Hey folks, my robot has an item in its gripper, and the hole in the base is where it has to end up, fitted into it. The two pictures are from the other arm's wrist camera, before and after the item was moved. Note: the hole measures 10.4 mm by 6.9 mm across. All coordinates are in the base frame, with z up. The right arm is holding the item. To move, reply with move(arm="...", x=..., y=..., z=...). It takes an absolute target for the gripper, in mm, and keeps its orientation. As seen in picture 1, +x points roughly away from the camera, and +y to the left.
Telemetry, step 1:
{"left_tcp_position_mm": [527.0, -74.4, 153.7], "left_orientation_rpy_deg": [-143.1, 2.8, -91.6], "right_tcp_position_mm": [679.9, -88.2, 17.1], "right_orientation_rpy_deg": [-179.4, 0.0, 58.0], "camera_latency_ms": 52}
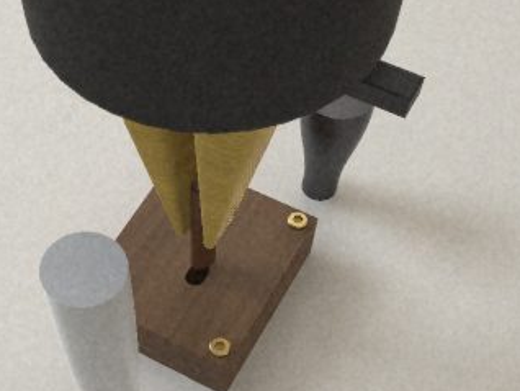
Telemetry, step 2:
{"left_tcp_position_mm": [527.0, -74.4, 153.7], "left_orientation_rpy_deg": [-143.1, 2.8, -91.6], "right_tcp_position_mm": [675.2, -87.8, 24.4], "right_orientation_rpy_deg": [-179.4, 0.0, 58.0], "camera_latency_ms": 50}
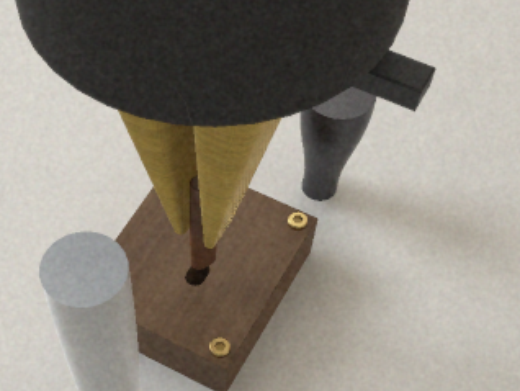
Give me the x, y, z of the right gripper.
[675.2, -87.8, 24.4]
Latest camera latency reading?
50 ms
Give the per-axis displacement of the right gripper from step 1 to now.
[-4.7, 0.4, 7.3]
